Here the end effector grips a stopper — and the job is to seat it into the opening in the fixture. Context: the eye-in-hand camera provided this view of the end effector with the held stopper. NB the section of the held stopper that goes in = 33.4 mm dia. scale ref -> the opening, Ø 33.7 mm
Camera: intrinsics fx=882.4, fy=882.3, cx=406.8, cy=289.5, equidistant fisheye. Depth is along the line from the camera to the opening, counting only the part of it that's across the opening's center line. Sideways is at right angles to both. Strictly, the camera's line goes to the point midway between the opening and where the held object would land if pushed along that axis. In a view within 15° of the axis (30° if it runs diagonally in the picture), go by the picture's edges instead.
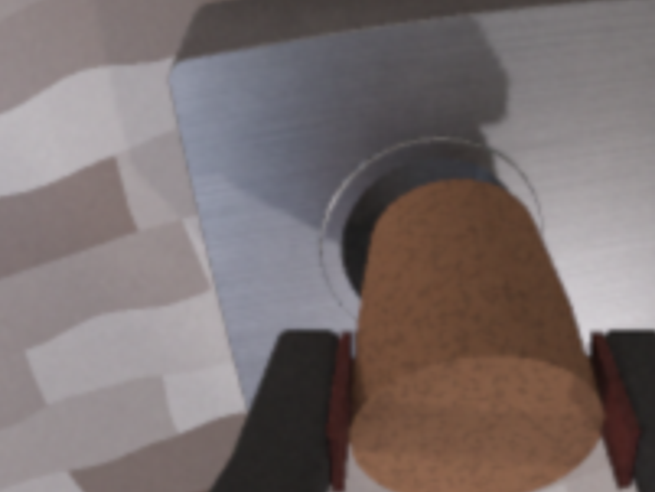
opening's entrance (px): (434, 246)
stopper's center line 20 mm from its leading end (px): (465, 334)
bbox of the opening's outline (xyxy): [340, 158, 524, 326]
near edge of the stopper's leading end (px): (425, 185)
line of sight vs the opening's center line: 28 deg
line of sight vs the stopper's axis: 43 deg
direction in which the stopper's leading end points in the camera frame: [-0.04, -0.71, 0.70]
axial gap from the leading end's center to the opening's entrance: 10 mm
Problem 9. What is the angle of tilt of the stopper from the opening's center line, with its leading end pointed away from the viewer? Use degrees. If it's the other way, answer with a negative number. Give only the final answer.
-13
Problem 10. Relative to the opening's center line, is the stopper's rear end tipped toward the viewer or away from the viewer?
away
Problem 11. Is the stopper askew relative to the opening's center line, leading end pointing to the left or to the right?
right
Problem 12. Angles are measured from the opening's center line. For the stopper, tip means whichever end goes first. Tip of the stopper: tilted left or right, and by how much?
Right by 11°
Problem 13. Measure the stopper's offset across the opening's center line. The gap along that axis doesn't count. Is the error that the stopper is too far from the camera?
No
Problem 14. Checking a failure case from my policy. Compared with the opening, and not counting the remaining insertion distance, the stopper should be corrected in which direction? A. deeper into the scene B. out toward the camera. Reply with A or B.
A
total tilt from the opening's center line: 18 deg
